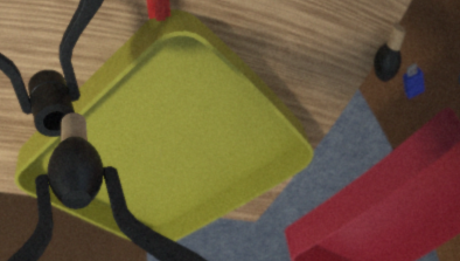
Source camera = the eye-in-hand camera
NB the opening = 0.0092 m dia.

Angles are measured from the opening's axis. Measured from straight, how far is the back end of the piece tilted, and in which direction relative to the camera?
2°, toward the camera

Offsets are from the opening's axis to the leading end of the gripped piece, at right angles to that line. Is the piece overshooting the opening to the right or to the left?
right

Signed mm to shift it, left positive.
6 mm

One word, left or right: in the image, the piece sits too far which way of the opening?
right

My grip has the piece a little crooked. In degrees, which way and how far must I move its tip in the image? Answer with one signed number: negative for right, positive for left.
9°
